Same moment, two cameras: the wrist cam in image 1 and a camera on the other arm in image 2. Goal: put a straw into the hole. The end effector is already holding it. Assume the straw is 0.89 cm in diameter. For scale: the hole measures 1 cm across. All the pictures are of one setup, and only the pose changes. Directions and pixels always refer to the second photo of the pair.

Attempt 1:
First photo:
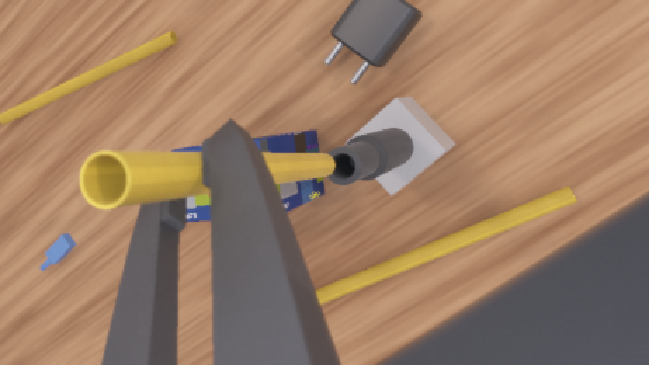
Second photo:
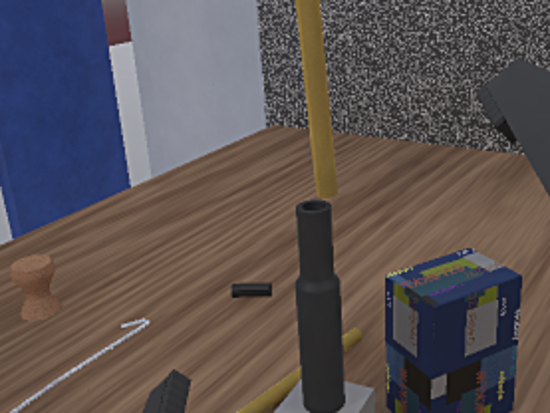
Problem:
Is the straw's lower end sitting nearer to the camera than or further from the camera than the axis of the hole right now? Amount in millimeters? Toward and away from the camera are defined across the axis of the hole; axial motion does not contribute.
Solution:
further, 2 mm
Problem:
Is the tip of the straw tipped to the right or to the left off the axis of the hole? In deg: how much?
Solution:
right, 2.9°
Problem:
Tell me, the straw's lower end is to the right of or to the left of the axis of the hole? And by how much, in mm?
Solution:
right, 6 mm
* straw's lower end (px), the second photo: (327, 193)
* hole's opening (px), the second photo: (313, 206)
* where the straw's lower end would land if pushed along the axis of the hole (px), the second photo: (327, 204)
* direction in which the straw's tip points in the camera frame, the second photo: [0.10, 0.87, 0.48]

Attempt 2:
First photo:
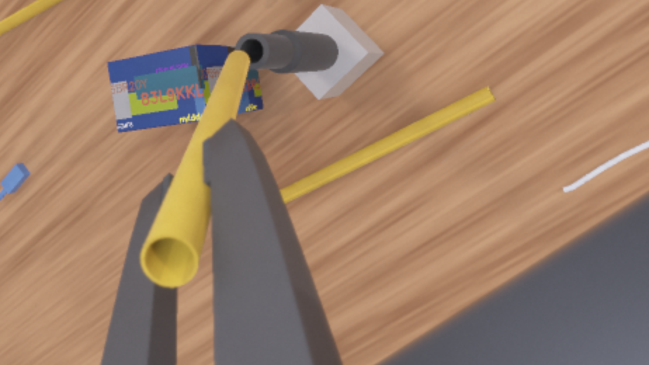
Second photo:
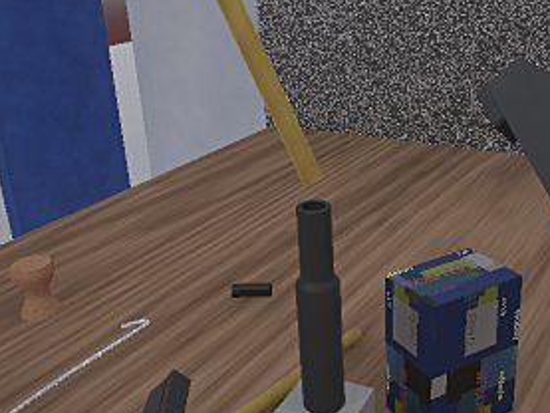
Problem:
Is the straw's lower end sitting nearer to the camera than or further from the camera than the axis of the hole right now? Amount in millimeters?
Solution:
further, 4 mm
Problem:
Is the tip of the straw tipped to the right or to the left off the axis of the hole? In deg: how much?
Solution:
right, 21.2°
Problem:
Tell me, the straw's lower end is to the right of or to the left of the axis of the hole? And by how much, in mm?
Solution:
0 mm
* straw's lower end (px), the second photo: (313, 180)
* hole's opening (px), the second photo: (313, 206)
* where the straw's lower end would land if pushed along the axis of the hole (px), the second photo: (314, 202)
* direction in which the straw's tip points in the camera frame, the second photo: [0.41, 0.87, 0.29]

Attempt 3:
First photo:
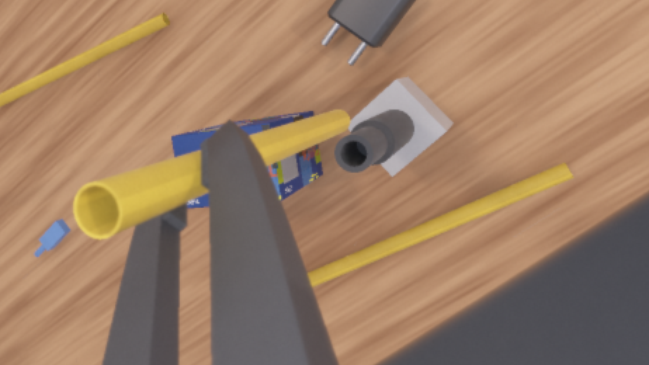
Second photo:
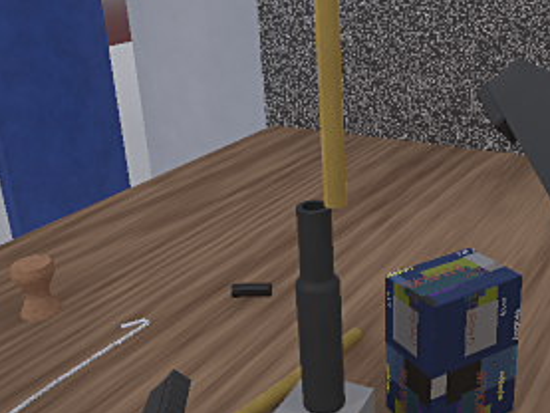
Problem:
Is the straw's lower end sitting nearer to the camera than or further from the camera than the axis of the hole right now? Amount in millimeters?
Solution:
nearer, 10 mm
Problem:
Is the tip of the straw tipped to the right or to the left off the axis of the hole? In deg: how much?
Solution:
right, 0.2°
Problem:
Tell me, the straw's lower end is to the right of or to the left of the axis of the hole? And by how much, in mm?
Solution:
right, 9 mm
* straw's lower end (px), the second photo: (335, 204)
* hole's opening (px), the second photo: (313, 206)
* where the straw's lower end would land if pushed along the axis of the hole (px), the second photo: (336, 214)
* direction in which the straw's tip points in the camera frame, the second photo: [0.05, 0.92, 0.38]

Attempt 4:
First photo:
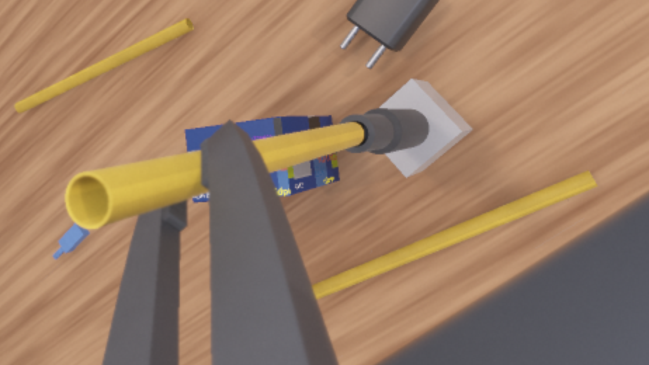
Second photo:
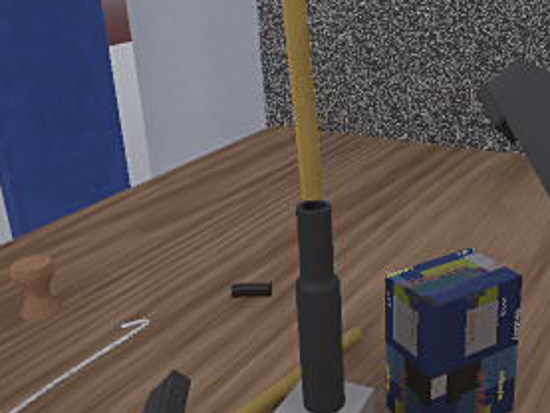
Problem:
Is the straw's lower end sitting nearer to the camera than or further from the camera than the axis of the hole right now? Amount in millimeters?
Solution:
0 mm
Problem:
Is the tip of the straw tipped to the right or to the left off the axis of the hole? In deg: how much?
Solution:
right, 2.3°
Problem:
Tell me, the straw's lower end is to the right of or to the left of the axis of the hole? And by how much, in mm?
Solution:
0 mm
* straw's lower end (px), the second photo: (313, 196)
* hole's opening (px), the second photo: (313, 206)
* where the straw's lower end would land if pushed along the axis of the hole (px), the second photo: (313, 206)
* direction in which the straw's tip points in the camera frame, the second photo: [0.09, 0.93, 0.35]

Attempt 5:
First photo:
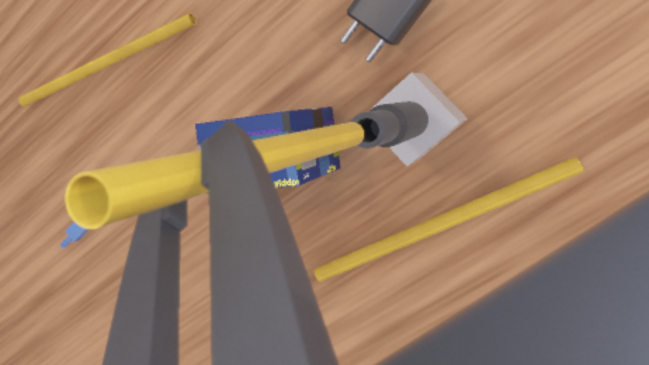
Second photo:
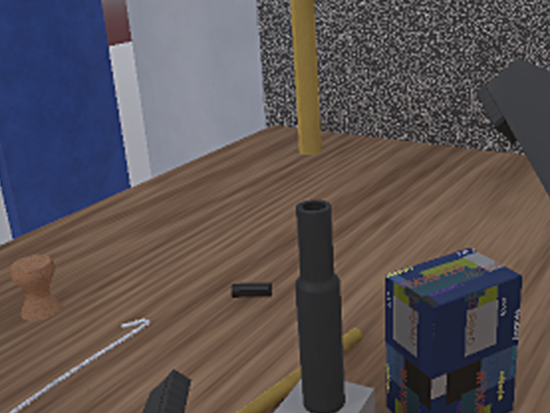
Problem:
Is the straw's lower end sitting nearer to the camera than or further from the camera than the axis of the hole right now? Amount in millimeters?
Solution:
0 mm
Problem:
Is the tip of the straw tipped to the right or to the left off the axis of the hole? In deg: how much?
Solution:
0.0°
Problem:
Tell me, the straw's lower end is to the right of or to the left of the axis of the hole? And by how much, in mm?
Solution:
0 mm
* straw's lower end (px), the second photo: (310, 151)
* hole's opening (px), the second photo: (313, 206)
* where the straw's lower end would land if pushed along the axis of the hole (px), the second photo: (313, 206)
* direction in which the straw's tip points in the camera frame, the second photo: [0.05, 0.93, 0.37]
